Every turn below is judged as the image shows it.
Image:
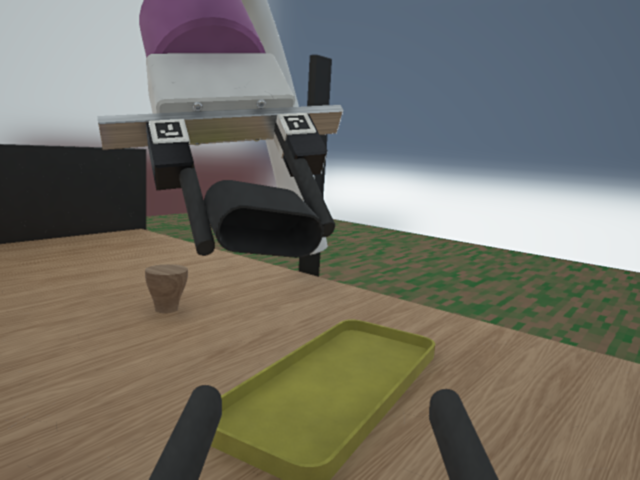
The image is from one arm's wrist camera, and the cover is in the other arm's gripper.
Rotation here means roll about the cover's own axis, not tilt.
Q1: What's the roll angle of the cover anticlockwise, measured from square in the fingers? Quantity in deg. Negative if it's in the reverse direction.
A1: -15
